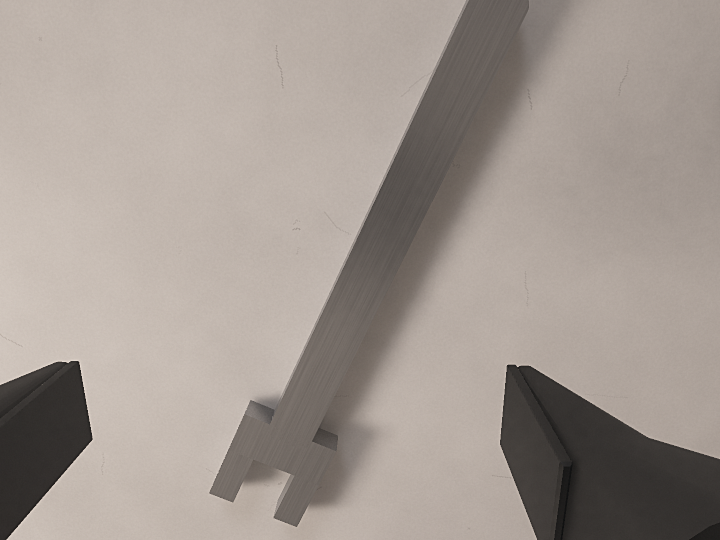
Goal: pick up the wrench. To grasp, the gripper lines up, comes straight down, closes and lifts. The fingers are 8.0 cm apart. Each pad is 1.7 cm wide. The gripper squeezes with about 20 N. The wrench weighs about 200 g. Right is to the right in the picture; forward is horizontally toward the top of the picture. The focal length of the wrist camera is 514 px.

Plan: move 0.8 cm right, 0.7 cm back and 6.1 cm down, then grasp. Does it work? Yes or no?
Yes
